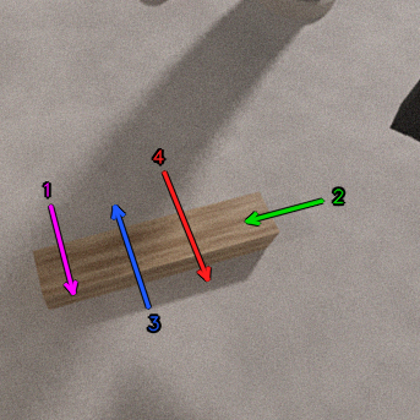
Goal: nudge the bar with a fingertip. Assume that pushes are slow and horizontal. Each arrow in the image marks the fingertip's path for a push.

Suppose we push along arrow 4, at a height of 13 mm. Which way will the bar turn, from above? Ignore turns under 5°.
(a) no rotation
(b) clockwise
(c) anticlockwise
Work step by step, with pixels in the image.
The push goes from (164, 172) to (207, 279).
In the image, it goes mostly down.
The center of mass is at (156, 249).
The push's line passes right of the center of mass.
Pushing down, right of the center of mass, turns it clockwise.
Answer: b
